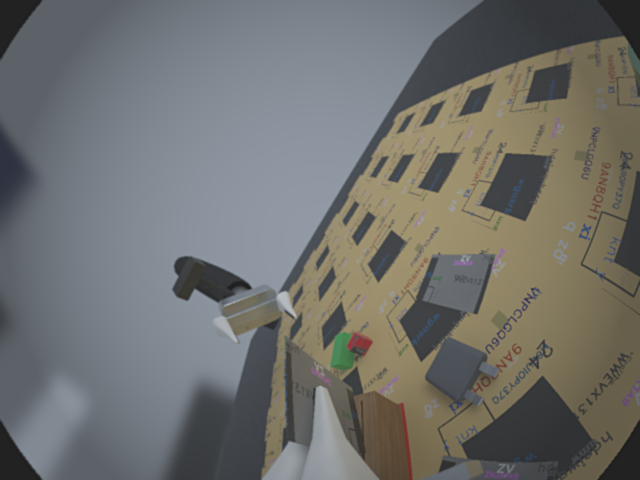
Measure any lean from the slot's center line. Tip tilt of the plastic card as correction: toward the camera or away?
As correction, the tip should be tilted 9° toward the camera.
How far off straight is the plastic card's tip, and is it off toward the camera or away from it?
9°, away from the camera
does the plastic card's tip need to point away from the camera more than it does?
no
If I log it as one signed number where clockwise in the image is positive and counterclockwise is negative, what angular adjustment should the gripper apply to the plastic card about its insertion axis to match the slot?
8°
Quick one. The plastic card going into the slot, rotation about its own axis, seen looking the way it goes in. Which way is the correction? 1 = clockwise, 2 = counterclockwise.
1
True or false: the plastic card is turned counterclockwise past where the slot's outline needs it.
True
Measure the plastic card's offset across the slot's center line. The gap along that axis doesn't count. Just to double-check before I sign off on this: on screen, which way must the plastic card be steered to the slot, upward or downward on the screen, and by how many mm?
Downward, 9 mm
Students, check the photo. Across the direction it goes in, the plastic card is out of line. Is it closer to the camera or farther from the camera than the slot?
Farther
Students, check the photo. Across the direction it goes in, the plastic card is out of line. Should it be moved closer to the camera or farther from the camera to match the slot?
Closer
